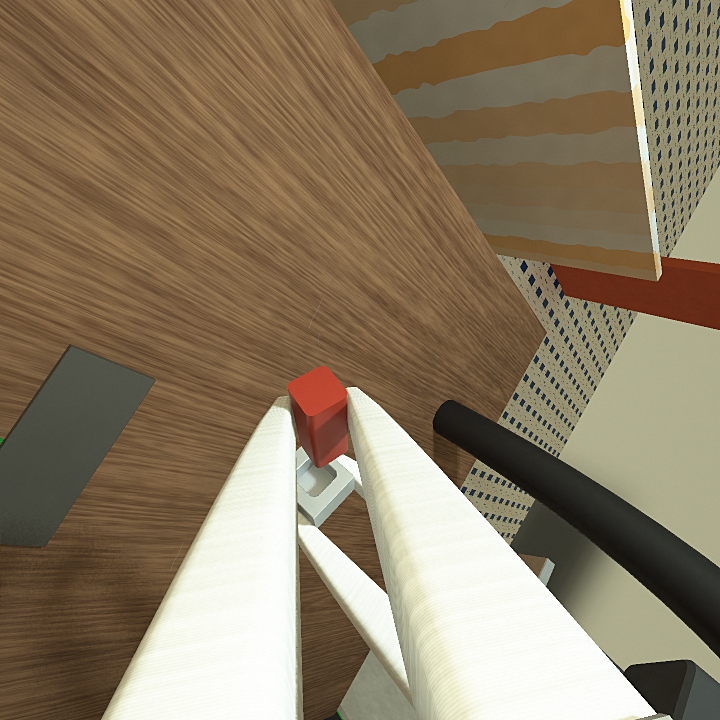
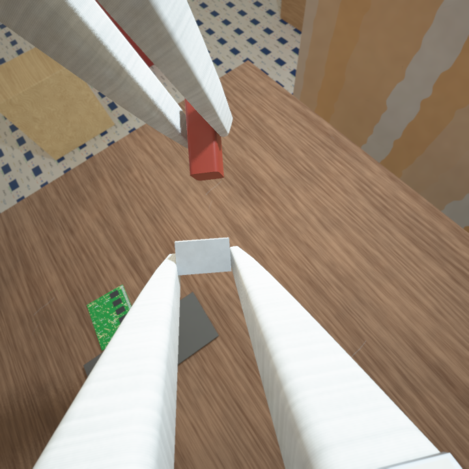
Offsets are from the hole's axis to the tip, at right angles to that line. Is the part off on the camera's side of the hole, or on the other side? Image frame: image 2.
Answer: the camera's side
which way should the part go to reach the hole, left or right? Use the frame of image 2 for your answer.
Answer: left
